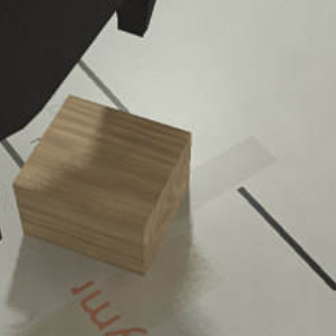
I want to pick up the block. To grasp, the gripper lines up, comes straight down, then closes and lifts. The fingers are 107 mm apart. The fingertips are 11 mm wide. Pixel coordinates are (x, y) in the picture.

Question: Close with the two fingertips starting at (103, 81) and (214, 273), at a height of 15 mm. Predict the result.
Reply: It slips out as the fingers close.
